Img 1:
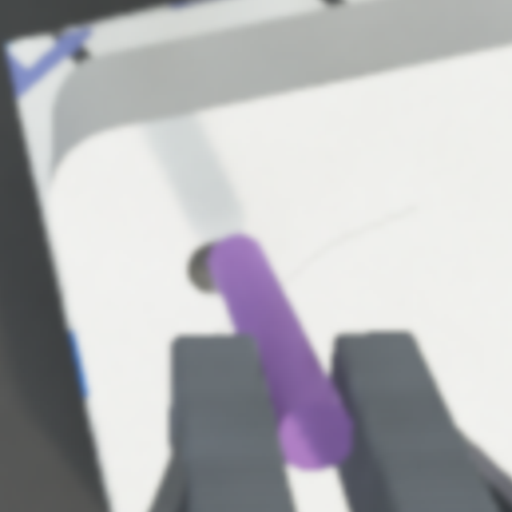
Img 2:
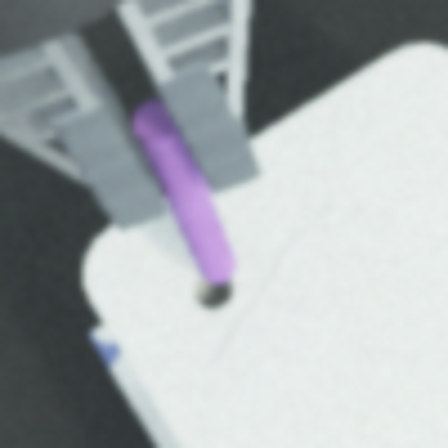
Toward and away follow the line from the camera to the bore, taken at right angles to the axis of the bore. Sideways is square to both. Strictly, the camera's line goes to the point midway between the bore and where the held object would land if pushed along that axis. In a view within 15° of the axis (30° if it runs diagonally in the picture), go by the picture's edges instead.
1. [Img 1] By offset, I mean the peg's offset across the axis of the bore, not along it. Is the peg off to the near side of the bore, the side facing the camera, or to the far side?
near

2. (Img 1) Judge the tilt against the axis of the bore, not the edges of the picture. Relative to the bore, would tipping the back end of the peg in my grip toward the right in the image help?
No

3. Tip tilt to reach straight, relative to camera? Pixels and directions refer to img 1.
1.9° toward the camera.

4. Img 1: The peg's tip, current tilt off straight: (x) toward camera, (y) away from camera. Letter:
y

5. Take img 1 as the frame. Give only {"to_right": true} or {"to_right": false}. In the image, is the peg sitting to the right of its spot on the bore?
{"to_right": true}

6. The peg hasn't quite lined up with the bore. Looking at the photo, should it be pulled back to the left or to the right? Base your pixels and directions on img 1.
It should be pulled back to the left.

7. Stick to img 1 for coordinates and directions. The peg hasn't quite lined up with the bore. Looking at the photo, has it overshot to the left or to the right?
It has overshot to the right.
